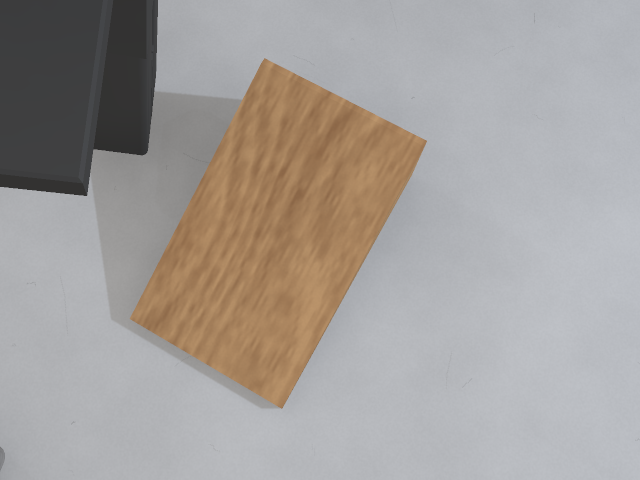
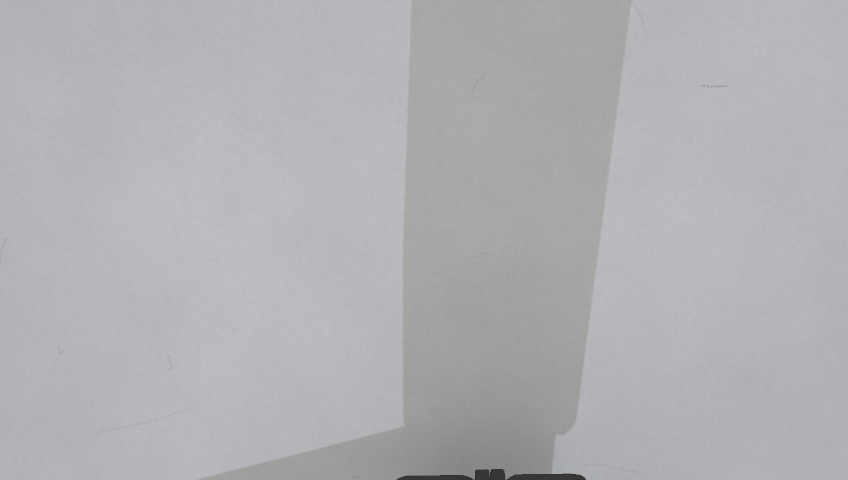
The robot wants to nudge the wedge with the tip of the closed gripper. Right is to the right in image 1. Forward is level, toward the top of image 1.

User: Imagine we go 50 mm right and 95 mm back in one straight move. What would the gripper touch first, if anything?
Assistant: The wedge
